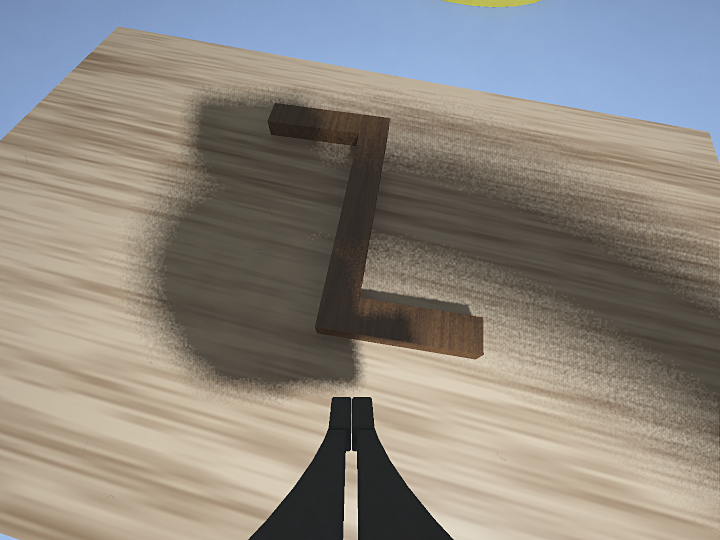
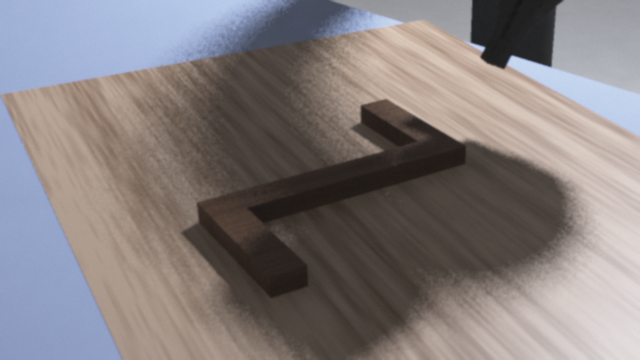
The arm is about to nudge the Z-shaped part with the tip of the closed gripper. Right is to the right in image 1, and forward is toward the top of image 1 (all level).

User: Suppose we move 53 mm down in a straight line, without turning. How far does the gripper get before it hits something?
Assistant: About 44 mm
